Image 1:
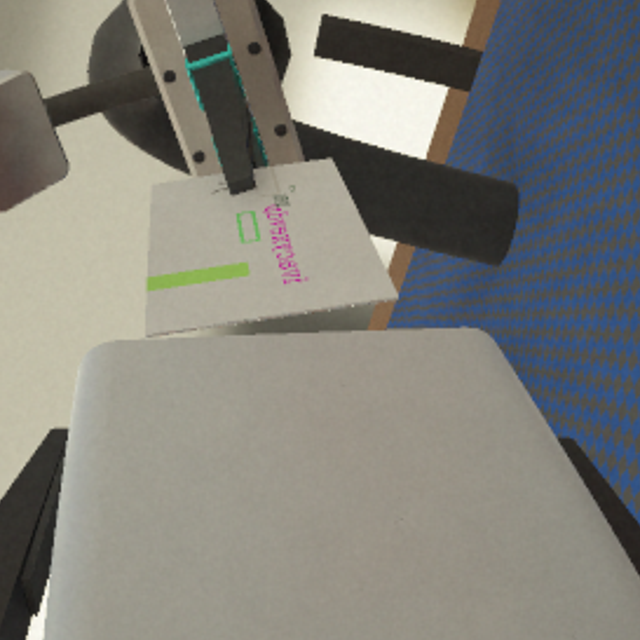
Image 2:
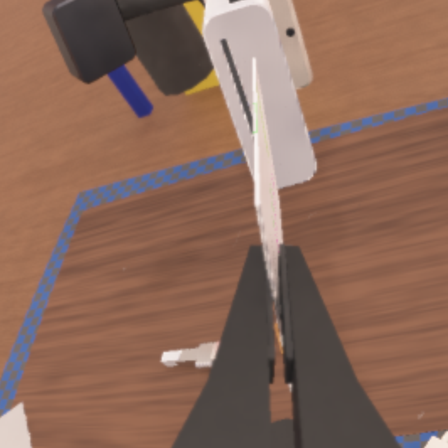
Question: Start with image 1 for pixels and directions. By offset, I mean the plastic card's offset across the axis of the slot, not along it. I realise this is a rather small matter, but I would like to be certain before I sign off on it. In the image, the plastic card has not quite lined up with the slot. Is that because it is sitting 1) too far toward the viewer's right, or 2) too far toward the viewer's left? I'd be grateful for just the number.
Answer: 2

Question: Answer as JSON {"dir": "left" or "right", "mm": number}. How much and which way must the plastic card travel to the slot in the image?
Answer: {"dir": "right", "mm": 1.9}

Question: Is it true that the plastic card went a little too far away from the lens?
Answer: Yes

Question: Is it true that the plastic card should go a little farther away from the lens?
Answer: No

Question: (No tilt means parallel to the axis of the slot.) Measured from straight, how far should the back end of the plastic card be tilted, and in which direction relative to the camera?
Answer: 2°, away from the camera
